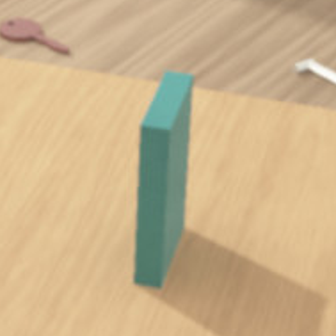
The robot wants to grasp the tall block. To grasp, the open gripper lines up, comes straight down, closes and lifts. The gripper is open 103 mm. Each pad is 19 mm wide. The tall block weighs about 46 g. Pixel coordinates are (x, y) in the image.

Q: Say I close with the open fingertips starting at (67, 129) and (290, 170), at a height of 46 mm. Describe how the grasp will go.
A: It's held firmly, and lifts cleanly.
